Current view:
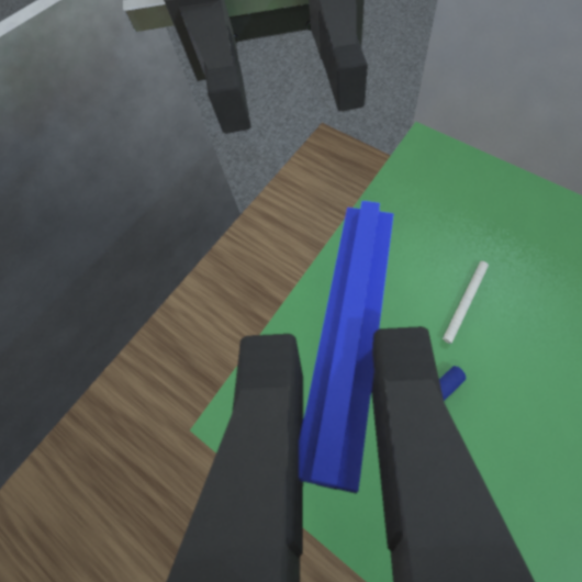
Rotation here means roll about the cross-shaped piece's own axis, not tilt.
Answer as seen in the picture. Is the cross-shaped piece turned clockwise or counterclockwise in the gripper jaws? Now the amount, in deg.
Counterclockwise, 1 deg
